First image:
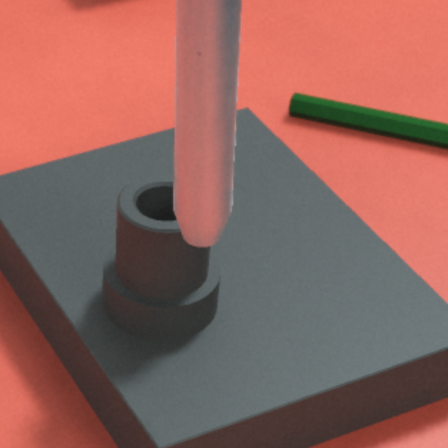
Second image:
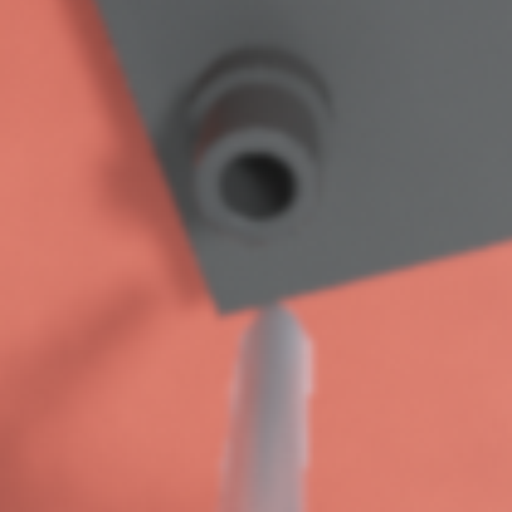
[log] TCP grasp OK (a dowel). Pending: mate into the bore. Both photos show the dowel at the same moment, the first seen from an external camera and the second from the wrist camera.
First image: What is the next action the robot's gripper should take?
Tilt the dowel's rear end 2 degrees right, pivoting on its leading end. Shift the dowel 5.8 mm left and 14.5 mm to the far side. Then guide it straight in.
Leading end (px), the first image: (201, 235)
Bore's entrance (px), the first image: (165, 200)
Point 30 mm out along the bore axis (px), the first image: (174, 33)
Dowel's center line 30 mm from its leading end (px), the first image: (207, 57)
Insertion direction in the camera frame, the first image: [0.02, 0.76, 0.65]
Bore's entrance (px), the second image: (257, 188)
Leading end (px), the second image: (275, 324)
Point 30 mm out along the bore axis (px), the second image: (250, 335)
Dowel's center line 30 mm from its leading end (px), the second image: (262, 494)
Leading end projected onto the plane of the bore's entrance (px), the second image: (275, 301)
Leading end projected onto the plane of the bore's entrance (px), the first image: (199, 262)
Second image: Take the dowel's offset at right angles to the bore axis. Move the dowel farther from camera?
No
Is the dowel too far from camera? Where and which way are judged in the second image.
Yes
